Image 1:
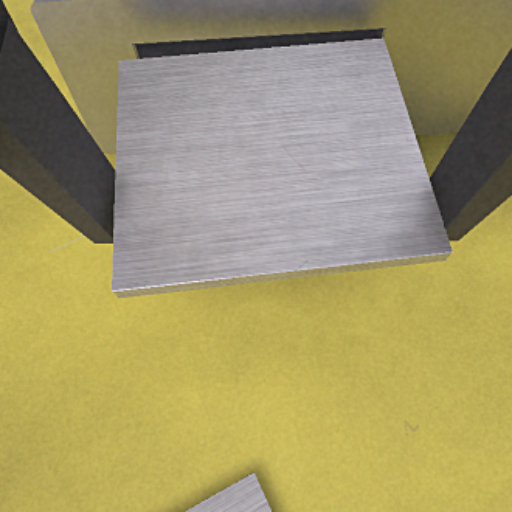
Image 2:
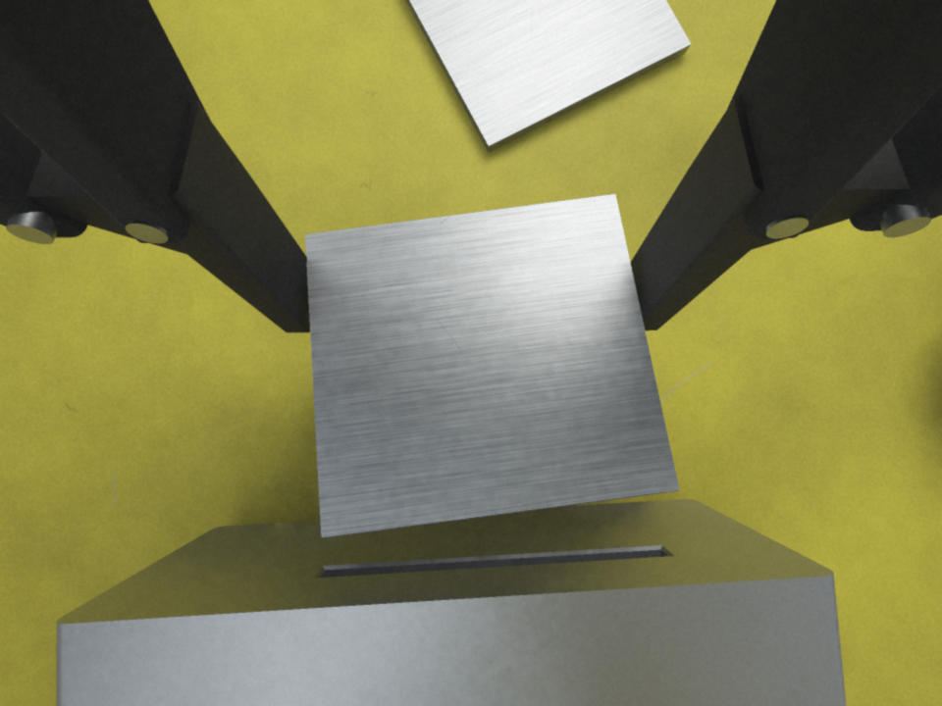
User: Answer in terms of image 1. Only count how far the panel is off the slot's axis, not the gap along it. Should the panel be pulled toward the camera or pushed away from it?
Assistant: pushed
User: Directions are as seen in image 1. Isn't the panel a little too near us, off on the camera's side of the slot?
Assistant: Yes
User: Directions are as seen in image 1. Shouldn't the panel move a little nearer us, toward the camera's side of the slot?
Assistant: No
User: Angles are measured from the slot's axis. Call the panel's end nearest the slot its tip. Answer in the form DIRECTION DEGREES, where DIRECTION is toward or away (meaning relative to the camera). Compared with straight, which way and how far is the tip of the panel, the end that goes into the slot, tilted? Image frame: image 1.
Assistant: toward 9
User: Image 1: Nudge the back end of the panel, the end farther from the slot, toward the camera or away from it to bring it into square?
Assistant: Toward the camera
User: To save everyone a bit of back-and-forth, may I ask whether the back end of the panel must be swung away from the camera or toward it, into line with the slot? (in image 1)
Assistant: Toward
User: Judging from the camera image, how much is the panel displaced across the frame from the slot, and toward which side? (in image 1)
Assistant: 1.6 mm toward the left
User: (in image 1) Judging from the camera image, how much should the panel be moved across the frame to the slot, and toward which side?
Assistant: 1.6 mm toward the right
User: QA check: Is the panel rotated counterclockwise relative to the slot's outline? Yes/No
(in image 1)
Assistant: No
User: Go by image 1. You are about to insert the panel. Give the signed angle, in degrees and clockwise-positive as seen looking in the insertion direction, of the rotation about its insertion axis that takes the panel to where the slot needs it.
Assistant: -2°
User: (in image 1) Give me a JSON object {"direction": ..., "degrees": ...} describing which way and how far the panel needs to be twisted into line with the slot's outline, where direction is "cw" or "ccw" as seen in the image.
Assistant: {"direction": "ccw", "degrees": 2}
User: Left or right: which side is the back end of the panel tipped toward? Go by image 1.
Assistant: Right
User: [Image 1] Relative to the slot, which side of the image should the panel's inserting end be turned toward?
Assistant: Right
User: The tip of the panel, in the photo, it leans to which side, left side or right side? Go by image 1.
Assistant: left
